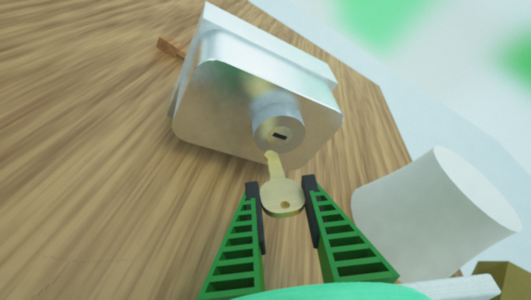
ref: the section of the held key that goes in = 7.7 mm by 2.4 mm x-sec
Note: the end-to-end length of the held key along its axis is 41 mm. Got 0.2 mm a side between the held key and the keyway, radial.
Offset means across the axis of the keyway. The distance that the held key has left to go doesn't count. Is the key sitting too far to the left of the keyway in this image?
Yes
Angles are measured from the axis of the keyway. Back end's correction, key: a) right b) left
b
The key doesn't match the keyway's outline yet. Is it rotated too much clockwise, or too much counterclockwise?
It's rotated too much counterclockwise.
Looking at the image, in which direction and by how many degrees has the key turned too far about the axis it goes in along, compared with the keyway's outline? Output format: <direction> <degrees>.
counterclockwise 29
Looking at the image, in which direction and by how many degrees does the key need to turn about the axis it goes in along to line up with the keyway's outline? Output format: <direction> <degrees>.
clockwise 29
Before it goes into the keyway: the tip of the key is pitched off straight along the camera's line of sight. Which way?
Away from the lens
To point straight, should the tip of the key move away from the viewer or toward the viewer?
toward
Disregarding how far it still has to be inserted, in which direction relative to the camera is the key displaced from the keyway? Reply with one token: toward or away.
away
